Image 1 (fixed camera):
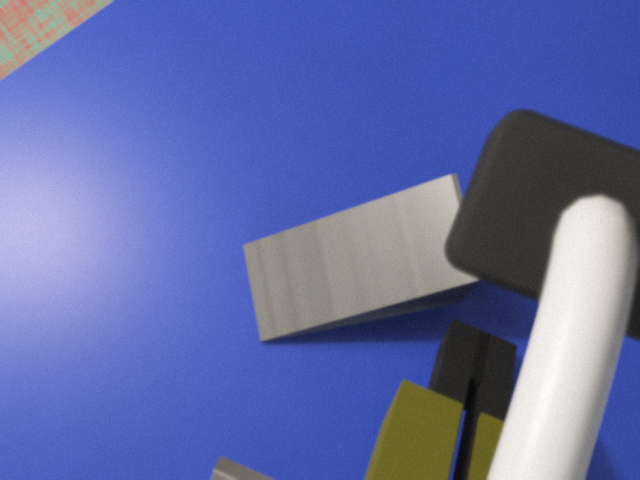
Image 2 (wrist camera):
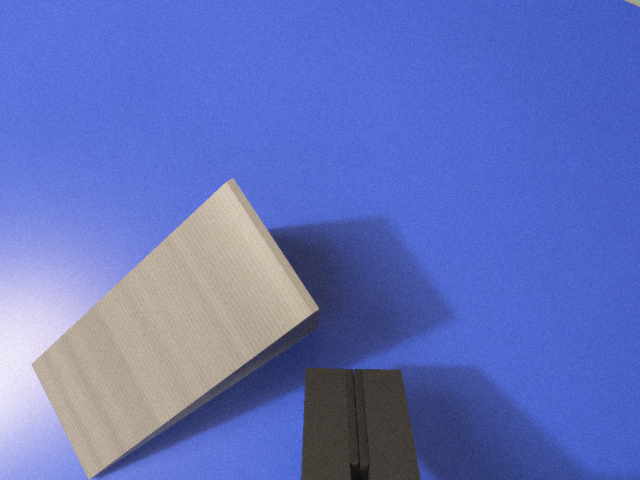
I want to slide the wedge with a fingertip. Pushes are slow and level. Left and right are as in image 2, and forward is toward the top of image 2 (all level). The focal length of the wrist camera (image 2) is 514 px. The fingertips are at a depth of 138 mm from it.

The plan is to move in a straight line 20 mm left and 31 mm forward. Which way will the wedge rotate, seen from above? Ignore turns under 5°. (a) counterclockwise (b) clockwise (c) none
a
